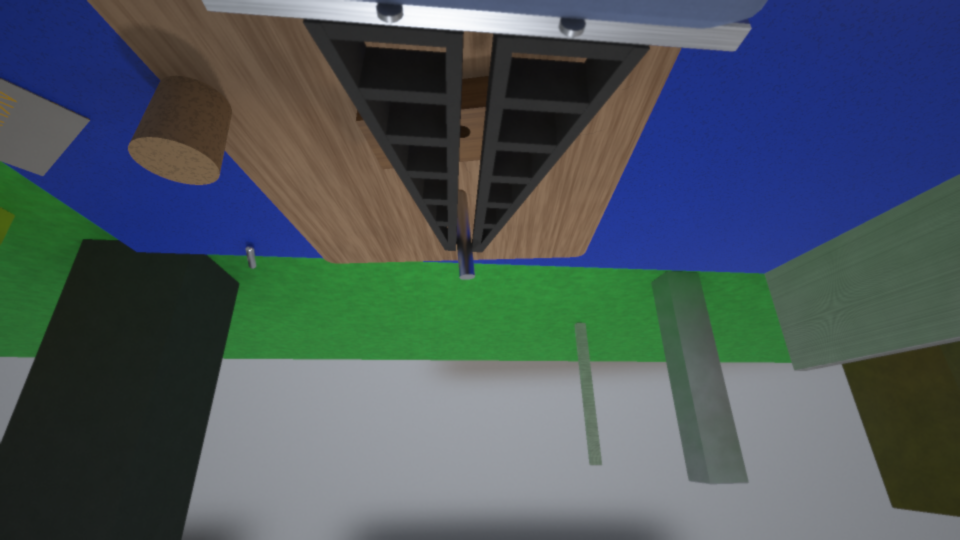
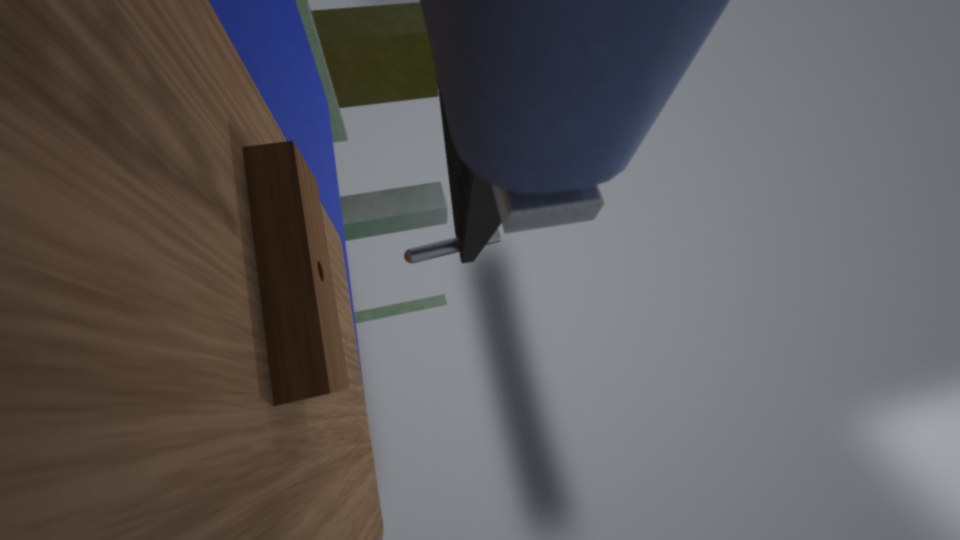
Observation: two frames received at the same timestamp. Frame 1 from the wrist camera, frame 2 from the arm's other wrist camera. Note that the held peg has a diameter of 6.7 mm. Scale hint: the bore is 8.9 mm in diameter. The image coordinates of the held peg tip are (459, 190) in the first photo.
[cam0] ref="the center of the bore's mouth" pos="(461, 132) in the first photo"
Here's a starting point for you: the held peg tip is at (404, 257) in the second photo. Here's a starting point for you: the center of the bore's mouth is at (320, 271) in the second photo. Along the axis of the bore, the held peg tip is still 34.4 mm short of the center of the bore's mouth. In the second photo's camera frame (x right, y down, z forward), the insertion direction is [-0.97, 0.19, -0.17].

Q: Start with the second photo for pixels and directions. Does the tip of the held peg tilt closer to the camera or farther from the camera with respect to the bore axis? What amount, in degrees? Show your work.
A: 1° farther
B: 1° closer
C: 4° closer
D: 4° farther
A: If it were straight, the held peg would be seen about 90° from end-on
It's seen about 94° from end-on
Its rear end leans 94 - 90 = 4° farther from the camera, so its tip points closer to the camera
Answer: C
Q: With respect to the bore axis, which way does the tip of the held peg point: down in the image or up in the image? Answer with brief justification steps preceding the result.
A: Tip at (404, 257)
30 mm back along its center line: (470, 241)
If it were straight, that would be at (472, 245)
The difference has a component of 4.2 px up in the image
At about 2.27 px/mm, that's 4.2 / 2.27 = 1.9 mm
Its rear end leans asin(1.9 / 30) = 4° that way, so its tip points down in the image
Answer: down
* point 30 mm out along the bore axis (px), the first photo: (461, 182)
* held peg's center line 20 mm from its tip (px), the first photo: (462, 229)
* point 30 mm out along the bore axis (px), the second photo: (393, 258)
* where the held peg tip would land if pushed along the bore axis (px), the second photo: (320, 273)
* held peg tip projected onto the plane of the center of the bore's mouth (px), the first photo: (459, 131)
